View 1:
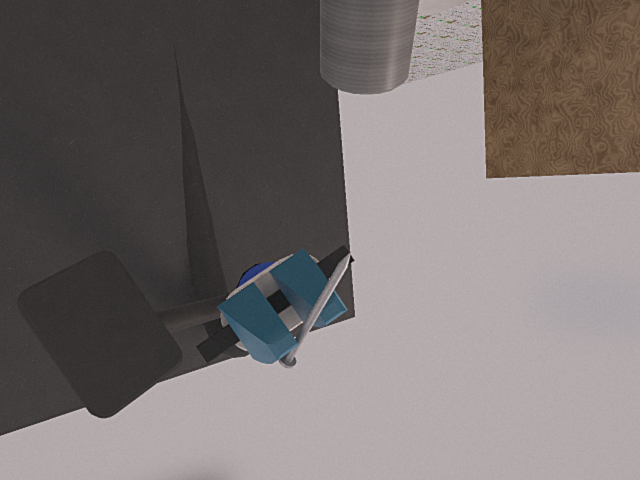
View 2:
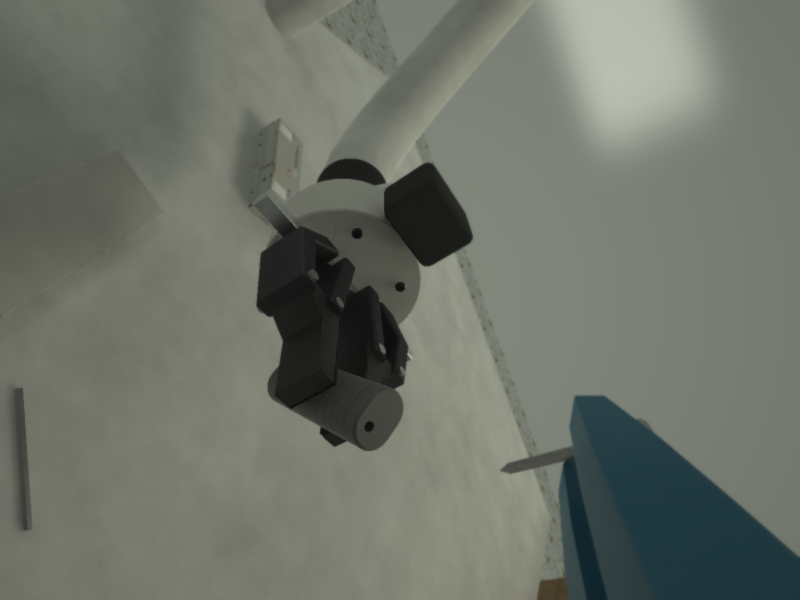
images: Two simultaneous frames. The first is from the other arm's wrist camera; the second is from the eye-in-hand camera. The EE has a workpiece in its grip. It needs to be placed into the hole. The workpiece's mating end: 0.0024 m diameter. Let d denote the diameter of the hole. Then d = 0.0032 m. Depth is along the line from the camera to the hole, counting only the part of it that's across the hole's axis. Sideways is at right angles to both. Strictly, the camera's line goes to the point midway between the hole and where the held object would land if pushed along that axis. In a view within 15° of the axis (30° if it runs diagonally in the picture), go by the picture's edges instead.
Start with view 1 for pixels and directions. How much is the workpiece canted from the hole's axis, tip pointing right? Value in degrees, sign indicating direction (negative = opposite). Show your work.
Tip at x=349, y=253
30 mm back along its center line: x=300, y=337
If it were straight, that would be at x=345, y=322
The difference has a component of 42.3 px left
At about 3.48 px/mm, that's 42.3 / 3.48 = 12.2 mm
Its back end leans asin(12.2 / 30) = 24° that way, so its tip points right
=> +24
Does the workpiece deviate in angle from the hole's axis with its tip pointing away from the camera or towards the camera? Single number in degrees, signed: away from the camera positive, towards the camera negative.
+19
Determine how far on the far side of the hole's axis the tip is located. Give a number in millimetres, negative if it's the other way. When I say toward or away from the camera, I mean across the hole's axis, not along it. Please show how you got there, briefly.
View 1: tip at x=349, y=253, hole at x=351, y=59
View 2: tip at x=500, y=470, hole at x=369, y=426
Let g be the gap along the axis, d the offset away from view 1's camera, and s the offset to the right in view 1
s ≈ 2.1 mm
In view 1 it looks 44.7 mm out along the axis: 0.92 g - 0.4 d + 0.01 s = 44.7
In view 2 it looks -3.8 mm across the axis (down is positive): 0.99 d + 0.16 s = -3.8
Solving: g = 46.7 mm, d = -4.2 mm
=> -4.2
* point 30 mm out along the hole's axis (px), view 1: x=344, y=189
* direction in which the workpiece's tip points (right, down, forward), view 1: [0.43, -0.79, -0.43]
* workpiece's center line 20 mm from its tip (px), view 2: x=561, y=455
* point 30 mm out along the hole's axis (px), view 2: x=436, y=459
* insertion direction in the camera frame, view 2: [-0.61, -0.07, 0.79]
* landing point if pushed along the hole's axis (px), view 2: x=381, y=418
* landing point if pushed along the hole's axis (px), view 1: x=362, y=70
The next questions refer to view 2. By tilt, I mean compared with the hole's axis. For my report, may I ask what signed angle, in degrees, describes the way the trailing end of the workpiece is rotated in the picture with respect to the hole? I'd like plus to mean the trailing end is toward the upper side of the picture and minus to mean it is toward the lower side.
+21°
